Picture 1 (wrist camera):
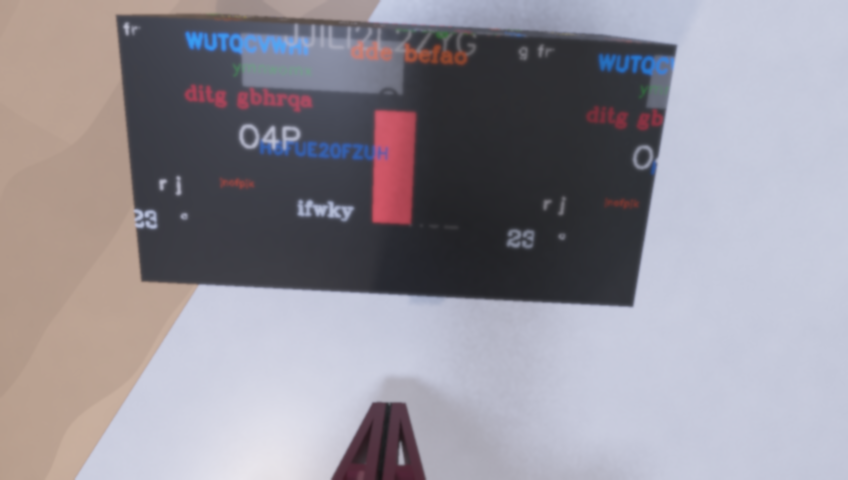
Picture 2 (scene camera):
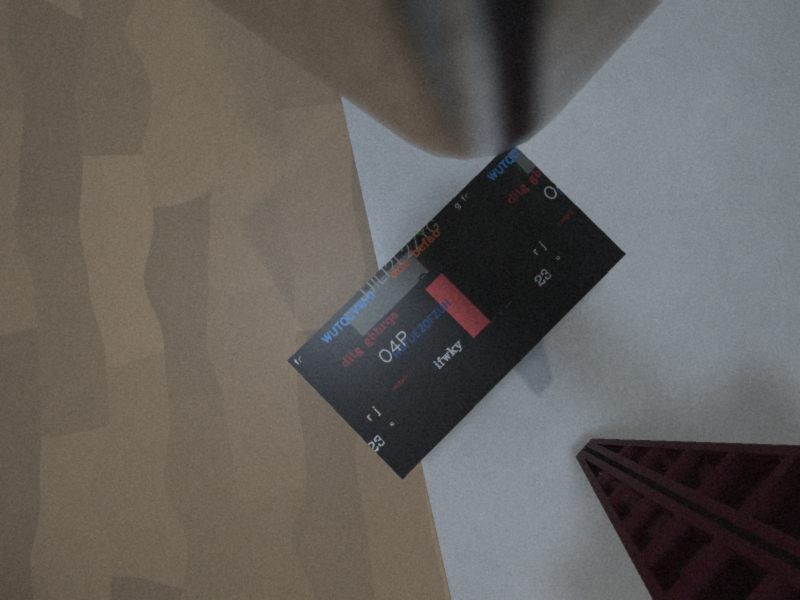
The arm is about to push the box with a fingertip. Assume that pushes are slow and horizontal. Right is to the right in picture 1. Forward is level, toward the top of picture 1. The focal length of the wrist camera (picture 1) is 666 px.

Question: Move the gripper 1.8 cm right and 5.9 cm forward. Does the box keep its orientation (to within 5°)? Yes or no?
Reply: No

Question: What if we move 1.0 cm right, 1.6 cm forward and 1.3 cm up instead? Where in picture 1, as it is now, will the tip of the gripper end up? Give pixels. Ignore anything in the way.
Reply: [429, 380]

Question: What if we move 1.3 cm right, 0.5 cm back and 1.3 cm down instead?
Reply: [440, 400]
